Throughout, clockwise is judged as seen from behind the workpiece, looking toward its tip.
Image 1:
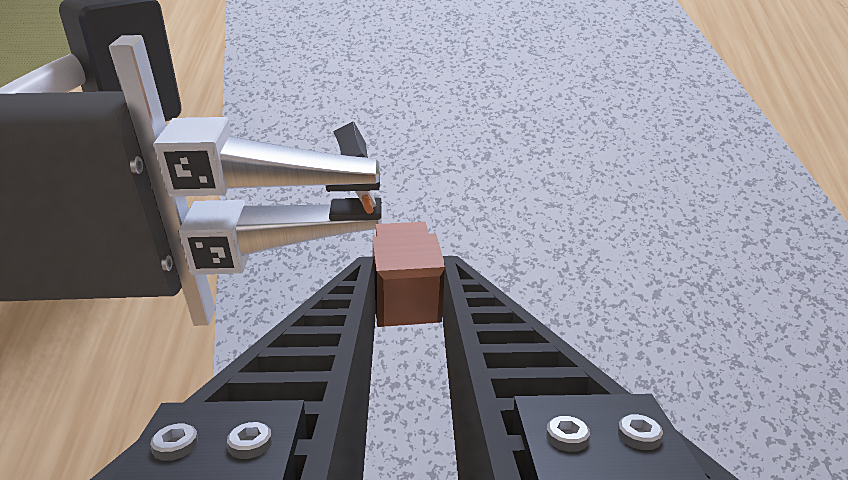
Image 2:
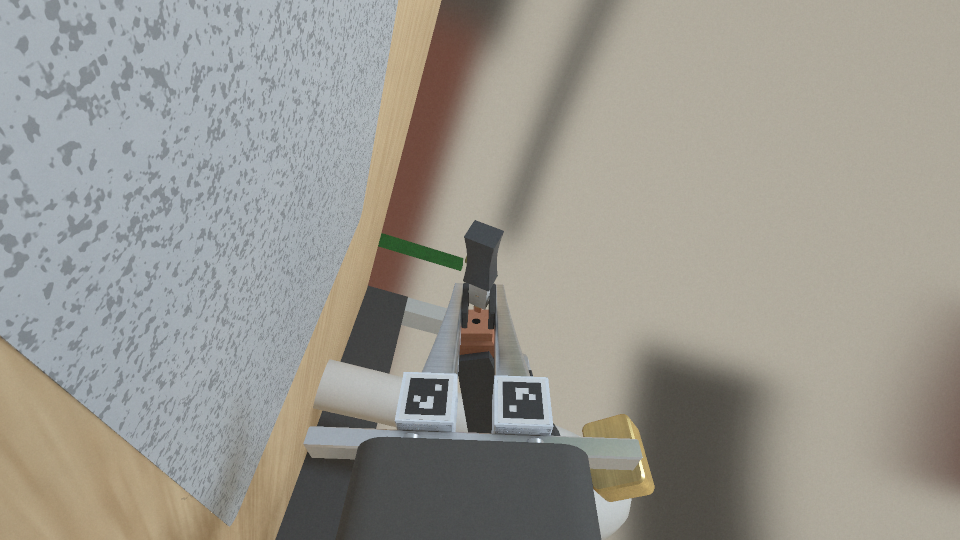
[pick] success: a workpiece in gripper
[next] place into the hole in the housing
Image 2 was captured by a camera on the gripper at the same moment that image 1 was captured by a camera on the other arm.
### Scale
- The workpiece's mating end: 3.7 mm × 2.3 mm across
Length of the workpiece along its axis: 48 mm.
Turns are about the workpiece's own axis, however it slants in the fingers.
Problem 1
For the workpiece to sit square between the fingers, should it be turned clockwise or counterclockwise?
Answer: Counterclockwise
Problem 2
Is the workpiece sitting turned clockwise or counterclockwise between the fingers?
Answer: Clockwise
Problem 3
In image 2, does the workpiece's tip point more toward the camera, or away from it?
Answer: Away
